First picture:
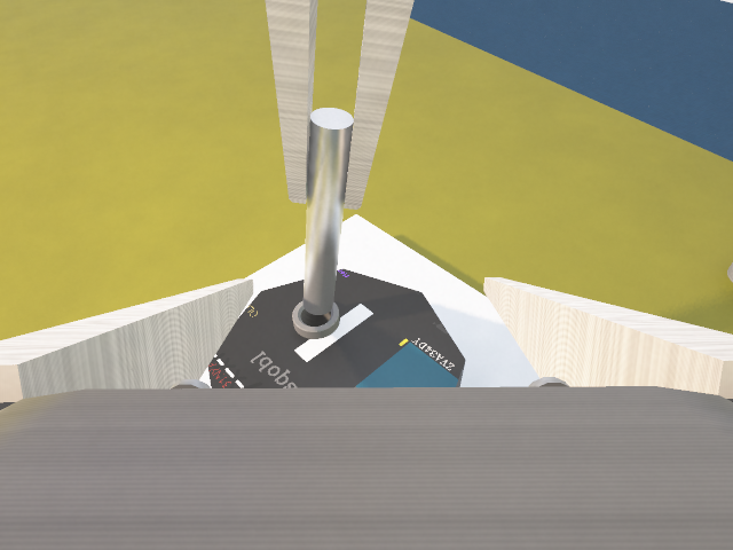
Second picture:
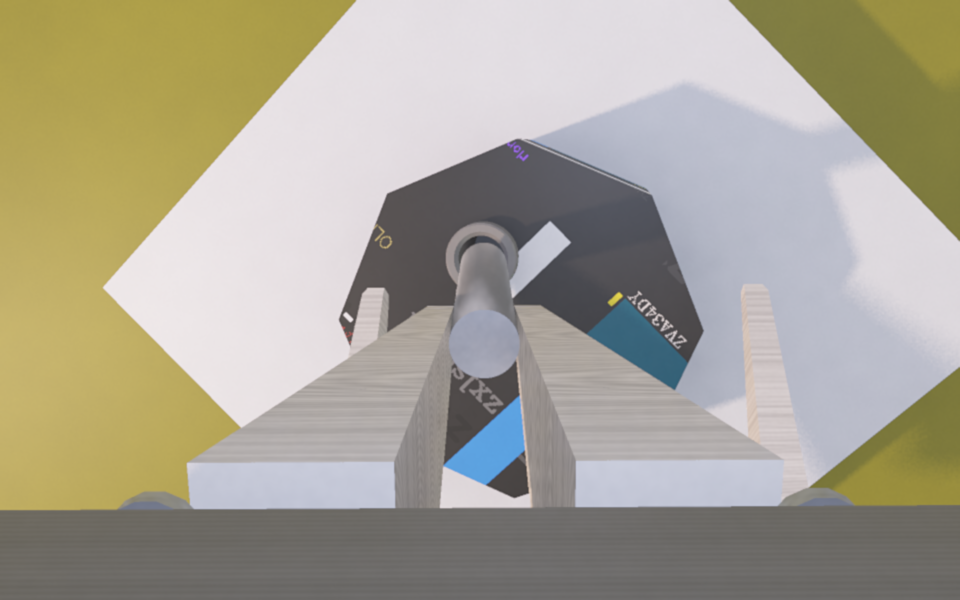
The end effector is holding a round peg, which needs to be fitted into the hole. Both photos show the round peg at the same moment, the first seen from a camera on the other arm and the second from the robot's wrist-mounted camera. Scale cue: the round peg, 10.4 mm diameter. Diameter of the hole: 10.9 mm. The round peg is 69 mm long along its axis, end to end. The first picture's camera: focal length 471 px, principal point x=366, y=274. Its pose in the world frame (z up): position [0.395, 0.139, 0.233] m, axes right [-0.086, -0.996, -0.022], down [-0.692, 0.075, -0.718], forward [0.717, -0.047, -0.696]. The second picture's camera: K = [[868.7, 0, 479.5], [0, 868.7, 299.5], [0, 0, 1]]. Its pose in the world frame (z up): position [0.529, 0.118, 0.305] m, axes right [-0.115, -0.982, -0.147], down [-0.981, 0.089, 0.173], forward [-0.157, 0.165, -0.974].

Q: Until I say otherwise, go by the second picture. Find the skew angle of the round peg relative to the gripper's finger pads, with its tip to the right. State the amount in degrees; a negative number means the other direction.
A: 0
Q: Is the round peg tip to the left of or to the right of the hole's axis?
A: Right
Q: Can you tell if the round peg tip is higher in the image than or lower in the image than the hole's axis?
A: Lower
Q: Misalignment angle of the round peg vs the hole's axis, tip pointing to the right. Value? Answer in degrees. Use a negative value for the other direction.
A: -8
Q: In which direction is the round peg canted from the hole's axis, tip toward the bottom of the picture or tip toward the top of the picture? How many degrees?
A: 2 degrees up
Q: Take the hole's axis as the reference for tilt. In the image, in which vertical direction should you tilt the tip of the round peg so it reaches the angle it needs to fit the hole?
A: Down
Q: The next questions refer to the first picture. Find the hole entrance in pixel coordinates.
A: x=315, y=313
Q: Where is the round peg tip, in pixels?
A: x=318, y=303
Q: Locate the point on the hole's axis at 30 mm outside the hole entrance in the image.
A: x=306, y=249
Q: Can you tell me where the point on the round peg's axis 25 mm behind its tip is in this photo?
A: x=322, y=251
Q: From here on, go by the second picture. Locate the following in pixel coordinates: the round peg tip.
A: x=483, y=265
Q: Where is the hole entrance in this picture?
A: x=480, y=259
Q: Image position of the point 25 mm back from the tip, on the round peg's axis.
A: x=483, y=286
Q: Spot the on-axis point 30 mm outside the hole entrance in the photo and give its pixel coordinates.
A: x=458, y=278
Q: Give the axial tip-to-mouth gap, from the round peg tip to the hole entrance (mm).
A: 5.9
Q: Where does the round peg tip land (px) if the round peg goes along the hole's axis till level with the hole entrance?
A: x=487, y=262
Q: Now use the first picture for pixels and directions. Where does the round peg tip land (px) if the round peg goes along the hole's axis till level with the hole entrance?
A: x=319, y=314
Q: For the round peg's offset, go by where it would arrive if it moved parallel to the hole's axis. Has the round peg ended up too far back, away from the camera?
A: No
